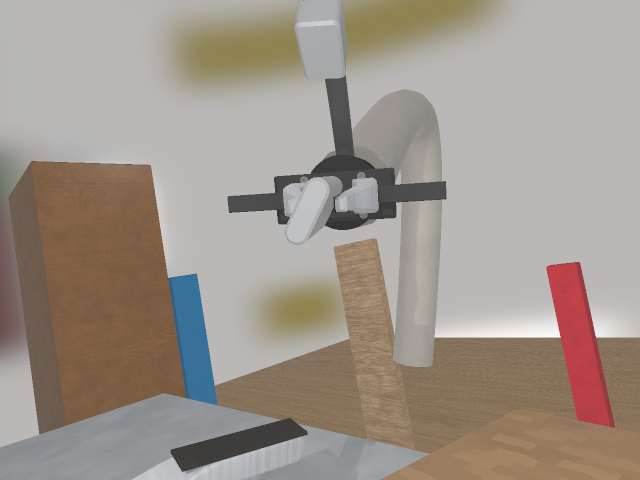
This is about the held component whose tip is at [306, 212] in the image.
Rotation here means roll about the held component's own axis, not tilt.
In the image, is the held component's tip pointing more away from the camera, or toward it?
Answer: Toward

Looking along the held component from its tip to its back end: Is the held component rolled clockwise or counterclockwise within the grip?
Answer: Clockwise
